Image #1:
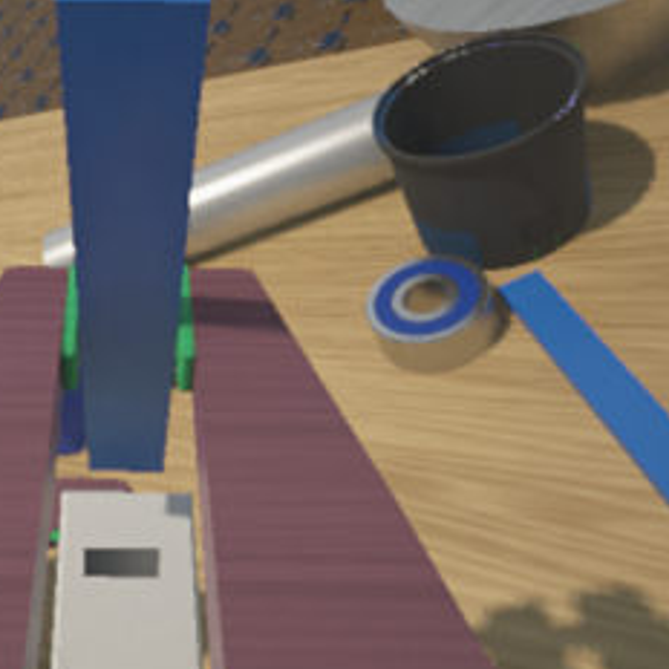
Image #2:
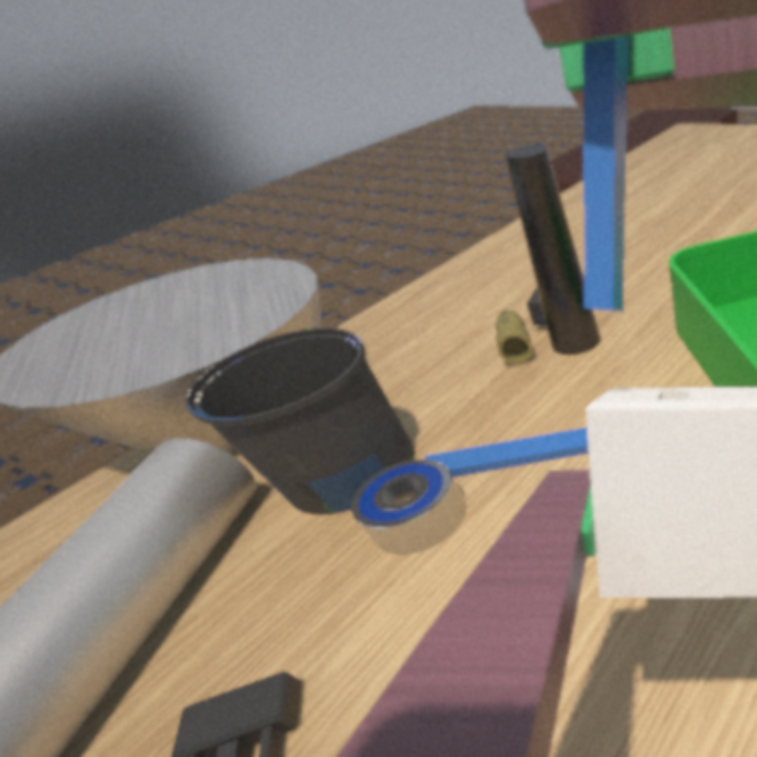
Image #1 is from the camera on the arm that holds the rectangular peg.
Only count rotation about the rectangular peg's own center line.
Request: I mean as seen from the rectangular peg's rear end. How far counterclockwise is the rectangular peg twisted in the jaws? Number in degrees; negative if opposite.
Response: 0
